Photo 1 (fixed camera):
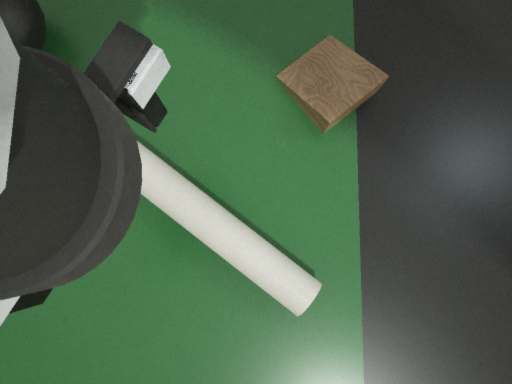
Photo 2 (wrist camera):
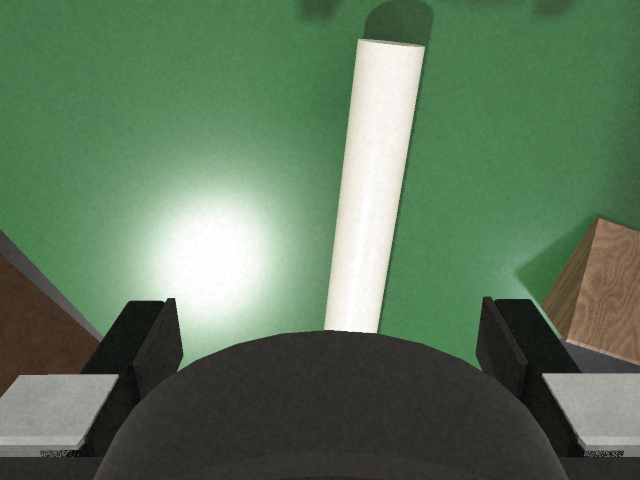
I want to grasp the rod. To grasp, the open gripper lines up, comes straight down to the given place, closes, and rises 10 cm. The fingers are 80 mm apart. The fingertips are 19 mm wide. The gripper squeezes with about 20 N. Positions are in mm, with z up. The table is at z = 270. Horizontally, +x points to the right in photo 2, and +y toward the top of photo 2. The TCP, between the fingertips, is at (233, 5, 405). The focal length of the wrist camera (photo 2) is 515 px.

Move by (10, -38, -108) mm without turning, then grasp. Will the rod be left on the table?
Yes.
